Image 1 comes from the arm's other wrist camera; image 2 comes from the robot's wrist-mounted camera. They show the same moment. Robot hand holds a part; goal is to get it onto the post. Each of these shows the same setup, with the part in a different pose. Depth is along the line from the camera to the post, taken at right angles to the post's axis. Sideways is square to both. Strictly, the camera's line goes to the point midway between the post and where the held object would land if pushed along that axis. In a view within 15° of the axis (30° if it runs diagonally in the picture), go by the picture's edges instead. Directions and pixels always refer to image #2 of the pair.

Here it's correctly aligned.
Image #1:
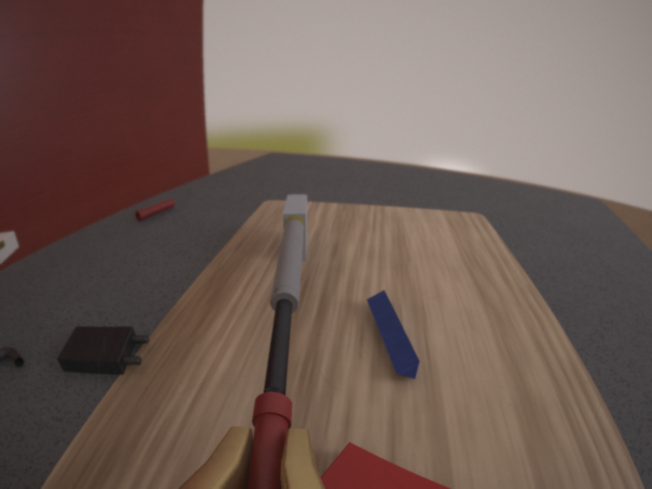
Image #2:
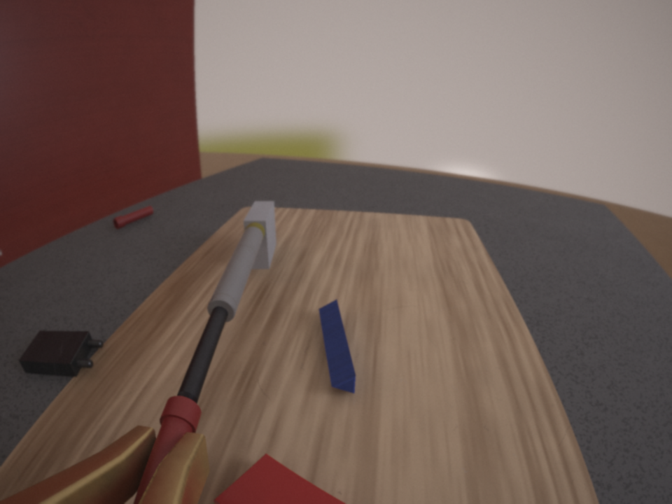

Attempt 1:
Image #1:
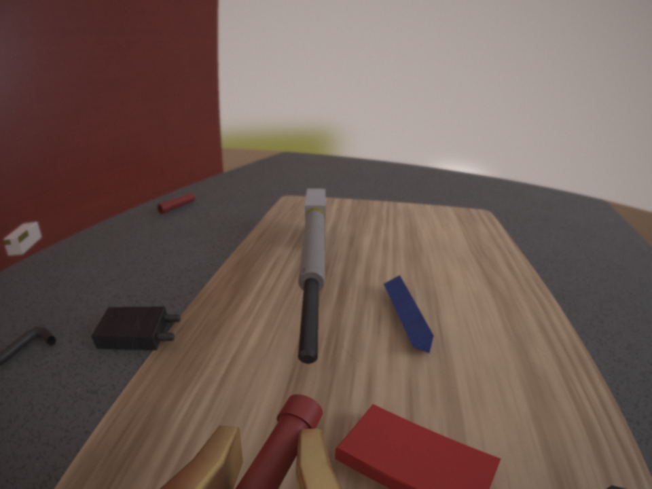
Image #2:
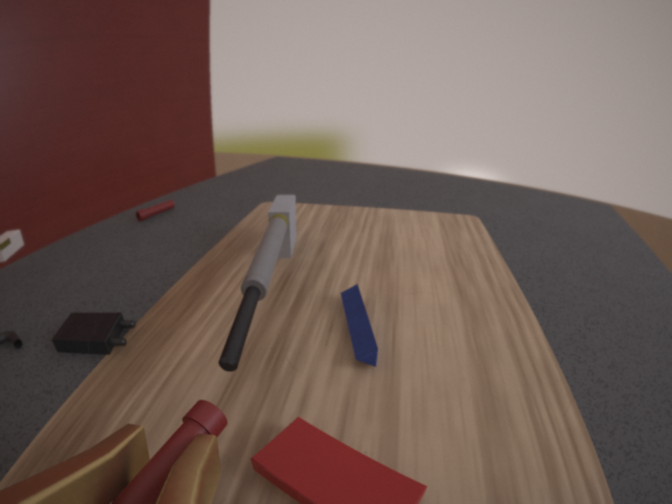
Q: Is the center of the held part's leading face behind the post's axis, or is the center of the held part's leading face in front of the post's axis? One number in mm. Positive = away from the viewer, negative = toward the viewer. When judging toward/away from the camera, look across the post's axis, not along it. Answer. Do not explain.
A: 0.0
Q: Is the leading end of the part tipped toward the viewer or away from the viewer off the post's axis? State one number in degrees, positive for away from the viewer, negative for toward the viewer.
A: -9
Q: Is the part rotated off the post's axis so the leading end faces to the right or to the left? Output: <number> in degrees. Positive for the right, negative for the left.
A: 20
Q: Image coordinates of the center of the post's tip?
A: (227, 367)

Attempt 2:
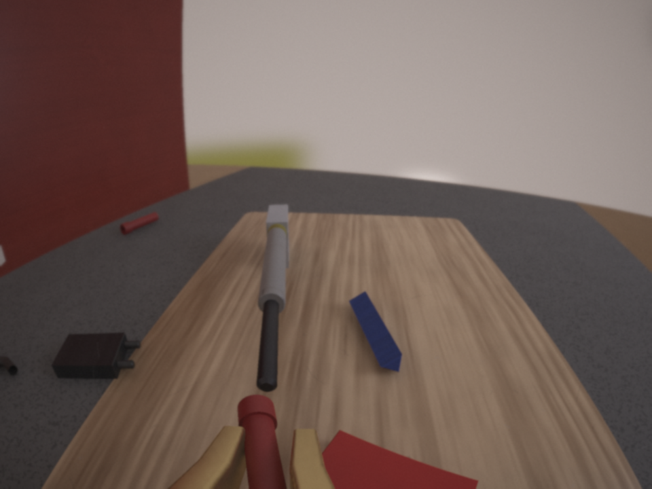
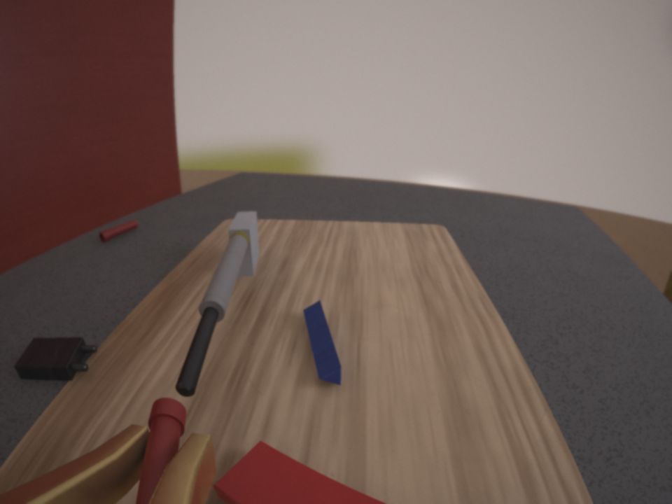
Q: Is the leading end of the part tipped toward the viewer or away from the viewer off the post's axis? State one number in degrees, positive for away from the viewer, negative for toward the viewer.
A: 9
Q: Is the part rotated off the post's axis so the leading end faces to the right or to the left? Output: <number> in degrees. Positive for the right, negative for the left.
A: -5
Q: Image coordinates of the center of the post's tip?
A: (184, 392)

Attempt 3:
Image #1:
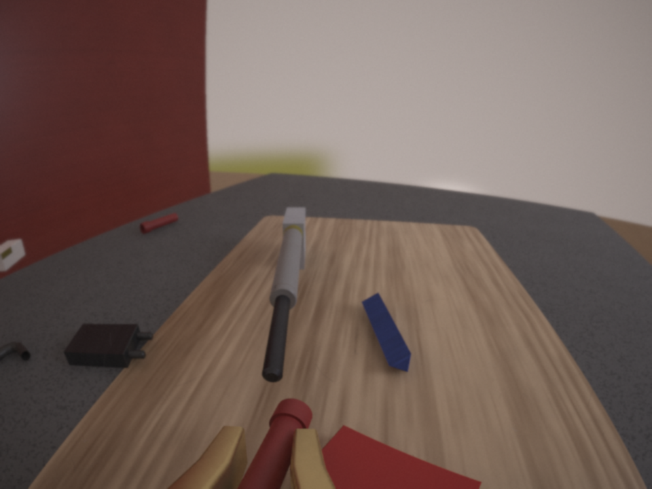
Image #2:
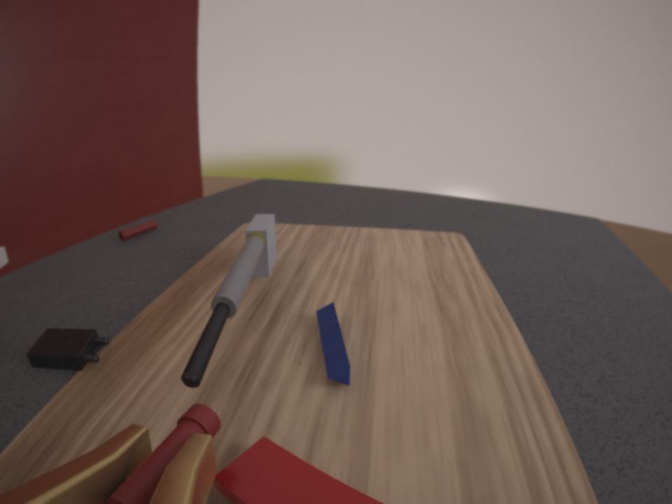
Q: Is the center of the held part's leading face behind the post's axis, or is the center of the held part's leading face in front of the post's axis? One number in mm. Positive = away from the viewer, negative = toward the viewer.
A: 0.3
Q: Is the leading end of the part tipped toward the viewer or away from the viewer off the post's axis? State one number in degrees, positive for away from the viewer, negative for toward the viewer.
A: 4
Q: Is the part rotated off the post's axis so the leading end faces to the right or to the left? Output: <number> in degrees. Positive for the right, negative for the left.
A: 16
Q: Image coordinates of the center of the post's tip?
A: (189, 383)

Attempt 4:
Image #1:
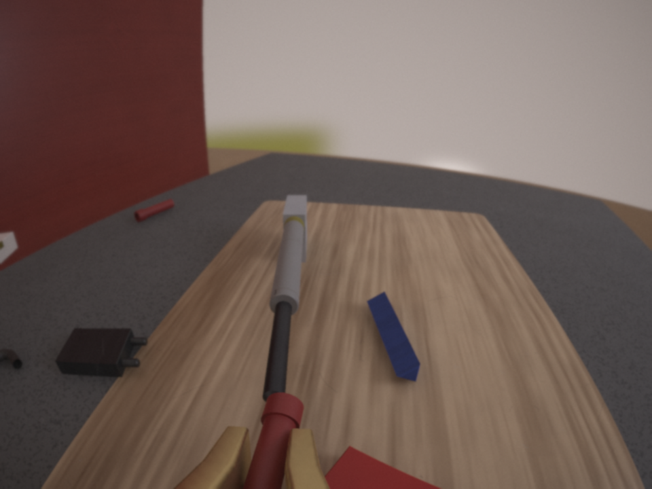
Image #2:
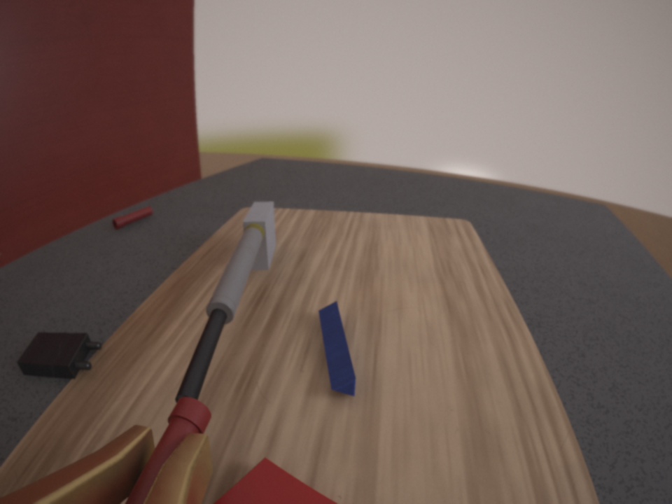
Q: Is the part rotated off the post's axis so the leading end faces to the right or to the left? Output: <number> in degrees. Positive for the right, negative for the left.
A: 8
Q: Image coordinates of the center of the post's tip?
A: (184, 405)
